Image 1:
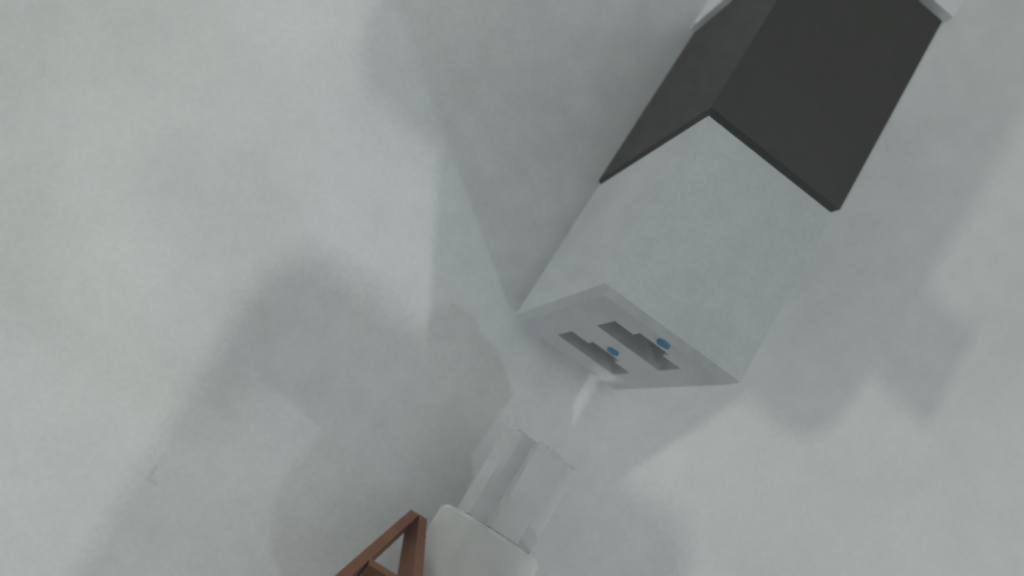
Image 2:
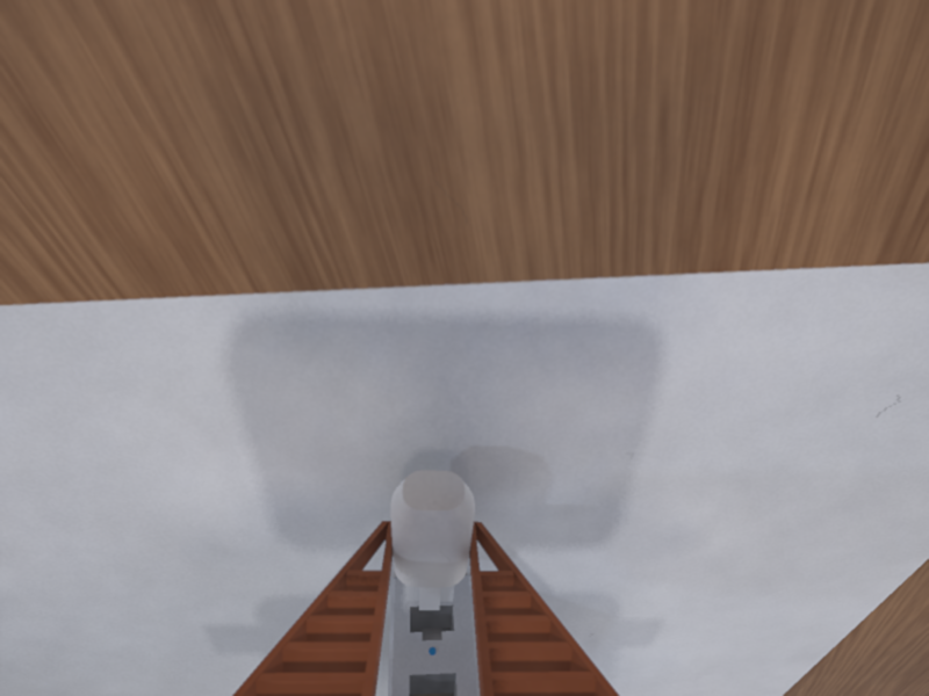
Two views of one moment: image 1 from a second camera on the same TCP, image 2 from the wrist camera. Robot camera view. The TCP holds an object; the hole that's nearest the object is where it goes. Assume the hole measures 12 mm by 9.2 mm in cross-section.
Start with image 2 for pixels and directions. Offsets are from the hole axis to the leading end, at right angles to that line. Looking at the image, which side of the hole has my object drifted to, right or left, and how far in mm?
Left, 0.8 mm
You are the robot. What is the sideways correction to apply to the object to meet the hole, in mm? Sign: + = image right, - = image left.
+0.8 mm
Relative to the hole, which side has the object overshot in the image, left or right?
Left
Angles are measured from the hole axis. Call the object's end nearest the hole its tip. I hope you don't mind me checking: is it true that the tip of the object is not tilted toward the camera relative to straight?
Yes
